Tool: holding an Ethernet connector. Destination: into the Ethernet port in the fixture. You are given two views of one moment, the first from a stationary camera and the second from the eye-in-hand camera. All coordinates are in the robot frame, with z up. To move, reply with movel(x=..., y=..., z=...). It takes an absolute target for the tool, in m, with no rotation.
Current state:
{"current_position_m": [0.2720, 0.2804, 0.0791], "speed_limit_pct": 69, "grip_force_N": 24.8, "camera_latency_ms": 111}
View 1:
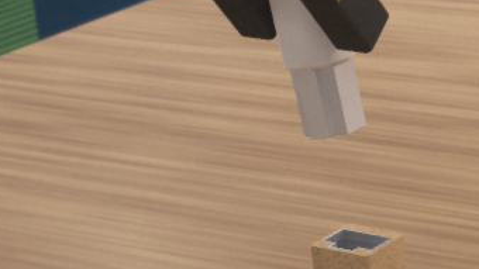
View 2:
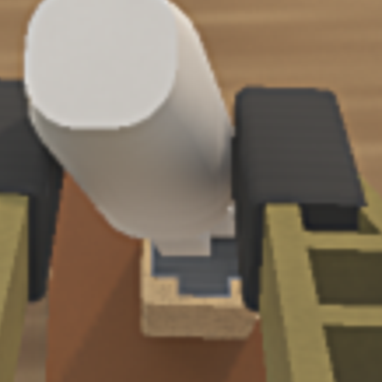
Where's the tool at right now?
[0.2720, 0.2804, 0.0791]
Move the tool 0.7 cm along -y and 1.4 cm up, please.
movel(x=0.2720, y=0.2734, z=0.0931)
